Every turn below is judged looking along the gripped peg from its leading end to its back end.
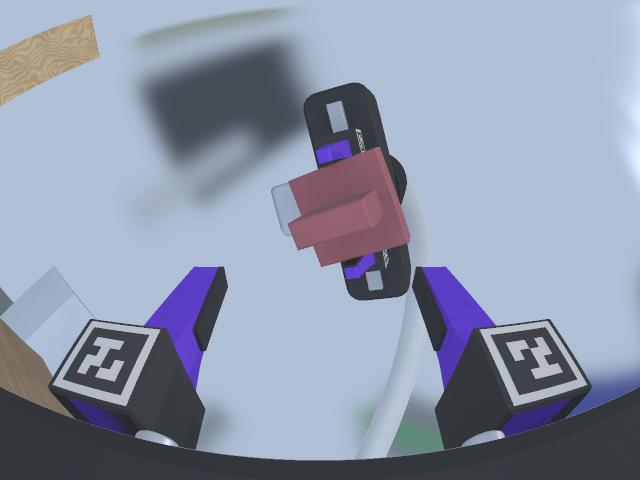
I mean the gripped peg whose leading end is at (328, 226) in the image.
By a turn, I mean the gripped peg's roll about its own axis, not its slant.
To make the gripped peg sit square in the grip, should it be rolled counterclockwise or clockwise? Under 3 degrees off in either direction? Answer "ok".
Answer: Clockwise
